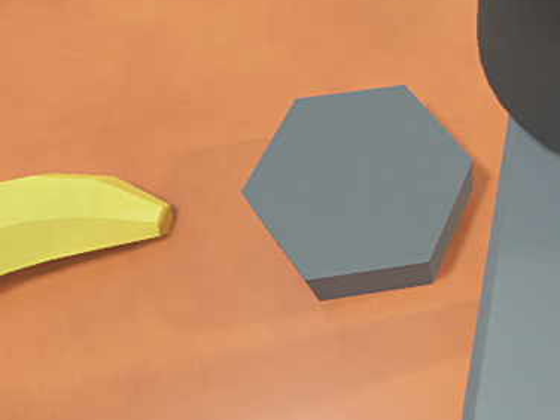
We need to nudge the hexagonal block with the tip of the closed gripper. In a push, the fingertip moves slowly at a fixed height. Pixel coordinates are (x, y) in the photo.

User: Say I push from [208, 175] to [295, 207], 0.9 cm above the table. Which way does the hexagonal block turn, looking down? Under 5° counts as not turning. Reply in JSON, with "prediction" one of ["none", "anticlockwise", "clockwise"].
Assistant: {"prediction": "anticlockwise"}
